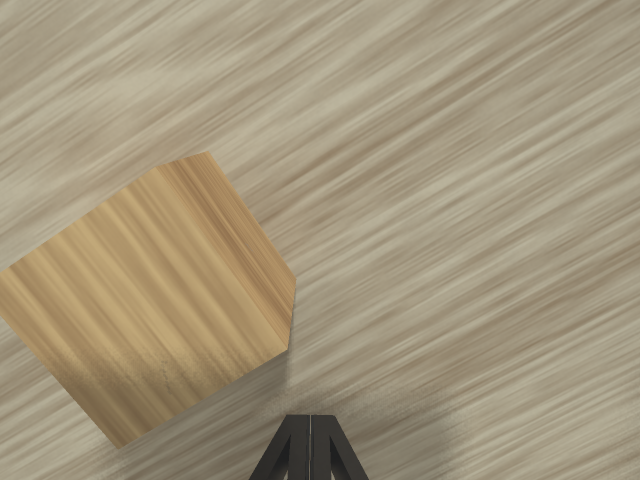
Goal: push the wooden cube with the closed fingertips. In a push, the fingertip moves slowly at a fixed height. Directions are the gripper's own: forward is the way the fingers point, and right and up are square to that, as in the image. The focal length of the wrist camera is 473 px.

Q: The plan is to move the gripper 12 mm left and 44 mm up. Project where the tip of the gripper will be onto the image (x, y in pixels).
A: (249, 217)

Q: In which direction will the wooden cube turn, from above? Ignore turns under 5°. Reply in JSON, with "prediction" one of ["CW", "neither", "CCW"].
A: {"prediction": "CCW"}
